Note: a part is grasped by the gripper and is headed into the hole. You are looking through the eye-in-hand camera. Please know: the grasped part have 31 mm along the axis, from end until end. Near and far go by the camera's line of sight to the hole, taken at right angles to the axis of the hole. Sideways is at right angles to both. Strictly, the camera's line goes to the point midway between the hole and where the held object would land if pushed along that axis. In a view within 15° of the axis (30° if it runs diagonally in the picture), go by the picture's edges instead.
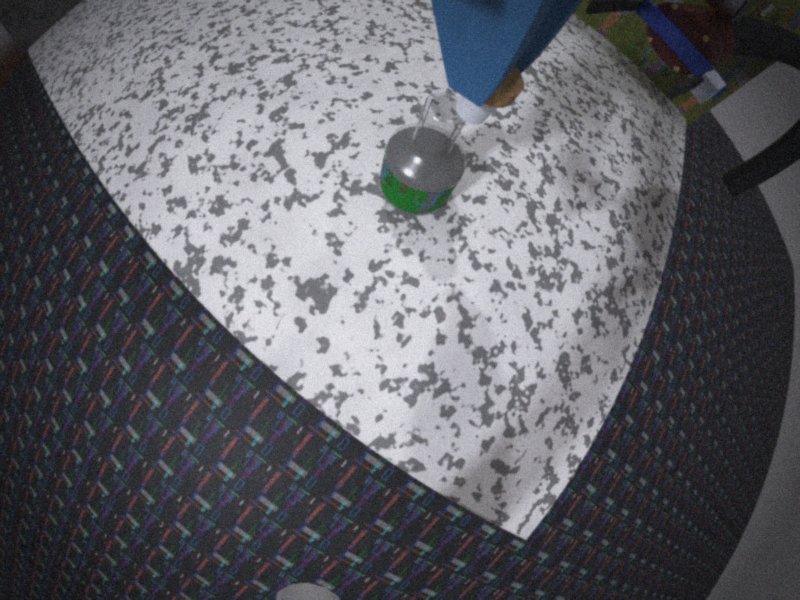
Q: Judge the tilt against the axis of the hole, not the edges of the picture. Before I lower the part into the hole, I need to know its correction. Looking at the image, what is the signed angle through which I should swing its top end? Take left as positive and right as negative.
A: 4°
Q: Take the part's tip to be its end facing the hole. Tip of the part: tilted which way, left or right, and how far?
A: 4° to the left
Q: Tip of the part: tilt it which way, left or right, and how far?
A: 4° to the right
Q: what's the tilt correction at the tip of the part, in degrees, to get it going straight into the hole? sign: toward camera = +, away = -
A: +4°
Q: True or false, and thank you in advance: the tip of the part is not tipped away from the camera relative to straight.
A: False
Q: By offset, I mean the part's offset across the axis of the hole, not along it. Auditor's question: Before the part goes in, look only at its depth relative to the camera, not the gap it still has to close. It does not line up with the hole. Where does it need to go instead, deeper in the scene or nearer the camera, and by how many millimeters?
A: Deeper in the scene, 8.9 mm
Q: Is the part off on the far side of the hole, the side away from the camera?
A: No
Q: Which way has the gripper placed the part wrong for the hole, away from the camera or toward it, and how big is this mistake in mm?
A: Toward the camera, 8.9 mm.
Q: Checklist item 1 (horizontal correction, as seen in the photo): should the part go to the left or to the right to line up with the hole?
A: Left
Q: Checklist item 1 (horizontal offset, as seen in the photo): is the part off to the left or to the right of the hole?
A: Right
